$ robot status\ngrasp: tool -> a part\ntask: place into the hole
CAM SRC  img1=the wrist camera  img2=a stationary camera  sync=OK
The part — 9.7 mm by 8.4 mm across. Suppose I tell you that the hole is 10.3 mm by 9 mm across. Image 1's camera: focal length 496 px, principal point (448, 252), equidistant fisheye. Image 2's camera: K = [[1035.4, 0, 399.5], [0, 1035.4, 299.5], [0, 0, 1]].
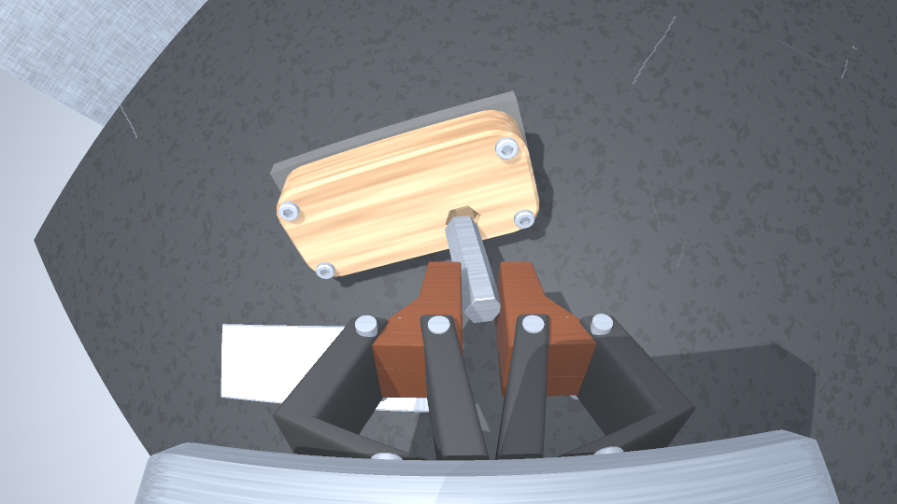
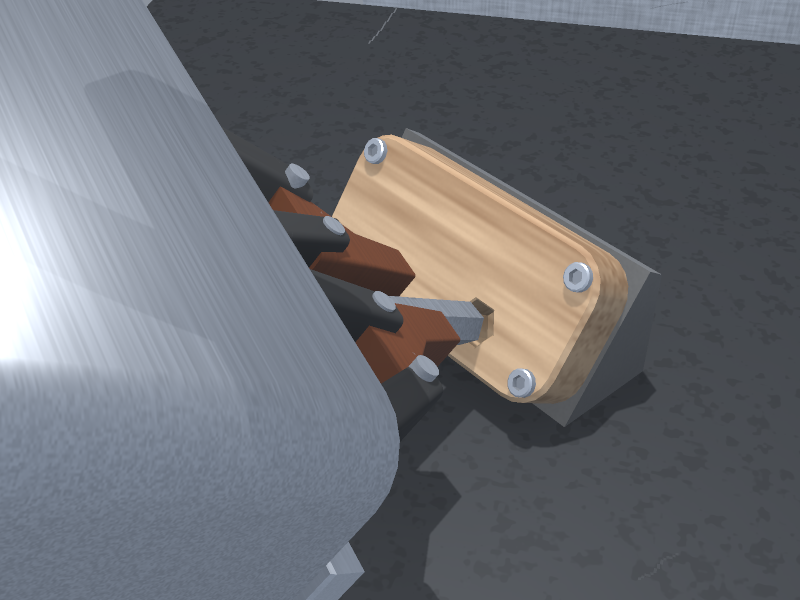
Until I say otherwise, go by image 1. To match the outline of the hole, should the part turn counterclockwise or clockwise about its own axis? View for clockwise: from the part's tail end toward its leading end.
counterclockwise

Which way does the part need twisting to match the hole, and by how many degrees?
Counterclockwise, 16°

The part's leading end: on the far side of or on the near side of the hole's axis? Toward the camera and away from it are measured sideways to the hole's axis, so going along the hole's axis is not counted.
far side

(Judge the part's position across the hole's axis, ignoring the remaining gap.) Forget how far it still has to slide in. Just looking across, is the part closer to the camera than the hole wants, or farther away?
farther away

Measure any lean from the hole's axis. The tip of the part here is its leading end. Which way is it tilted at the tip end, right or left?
left

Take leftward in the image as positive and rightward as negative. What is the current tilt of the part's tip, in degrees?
5°

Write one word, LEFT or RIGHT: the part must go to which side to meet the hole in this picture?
RIGHT

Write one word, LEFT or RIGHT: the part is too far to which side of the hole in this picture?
LEFT
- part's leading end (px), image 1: (461, 227)
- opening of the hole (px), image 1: (463, 220)
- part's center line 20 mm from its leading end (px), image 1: (474, 274)
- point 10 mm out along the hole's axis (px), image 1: (466, 243)
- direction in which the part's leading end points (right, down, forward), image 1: [-0.15, -0.65, 0.75]
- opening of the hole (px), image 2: (474, 323)
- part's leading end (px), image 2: (465, 323)
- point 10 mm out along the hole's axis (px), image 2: (447, 319)
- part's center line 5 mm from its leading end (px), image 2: (453, 323)
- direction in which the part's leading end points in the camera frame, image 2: [0.57, 0.04, 0.82]
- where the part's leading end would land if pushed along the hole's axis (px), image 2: (469, 324)
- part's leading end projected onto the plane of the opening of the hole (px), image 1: (460, 223)
